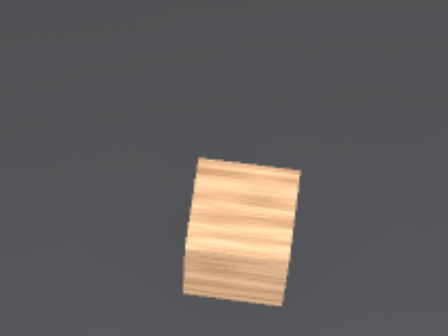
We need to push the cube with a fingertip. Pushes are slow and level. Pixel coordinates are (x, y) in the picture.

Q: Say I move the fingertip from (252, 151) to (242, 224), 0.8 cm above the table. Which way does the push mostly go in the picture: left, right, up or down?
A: down

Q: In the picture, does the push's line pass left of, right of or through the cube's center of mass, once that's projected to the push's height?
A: Through it

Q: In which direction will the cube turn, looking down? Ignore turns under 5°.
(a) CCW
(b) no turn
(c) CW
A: b
